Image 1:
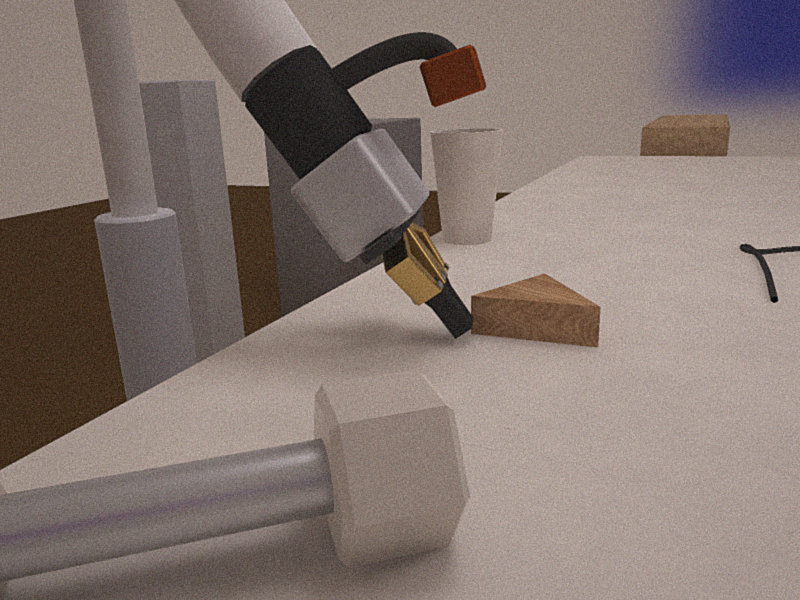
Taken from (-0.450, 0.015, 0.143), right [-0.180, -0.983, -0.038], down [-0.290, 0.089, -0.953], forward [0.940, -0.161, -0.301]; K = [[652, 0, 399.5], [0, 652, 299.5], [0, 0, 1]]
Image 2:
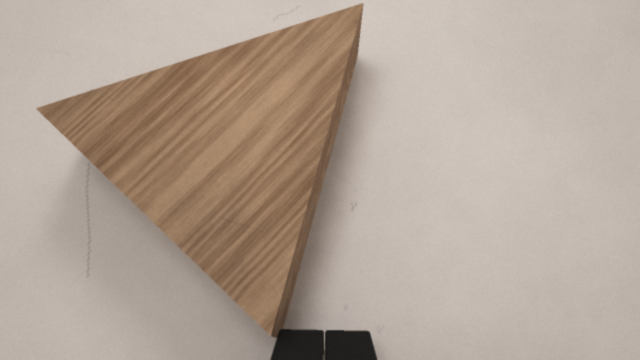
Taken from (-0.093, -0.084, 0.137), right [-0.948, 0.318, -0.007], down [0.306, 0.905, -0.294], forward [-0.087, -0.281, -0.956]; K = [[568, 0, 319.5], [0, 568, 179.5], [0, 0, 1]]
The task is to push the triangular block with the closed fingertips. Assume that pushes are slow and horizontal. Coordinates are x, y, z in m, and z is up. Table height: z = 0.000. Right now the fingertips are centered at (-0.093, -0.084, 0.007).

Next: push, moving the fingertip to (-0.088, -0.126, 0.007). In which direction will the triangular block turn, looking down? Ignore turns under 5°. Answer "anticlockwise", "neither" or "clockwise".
clockwise
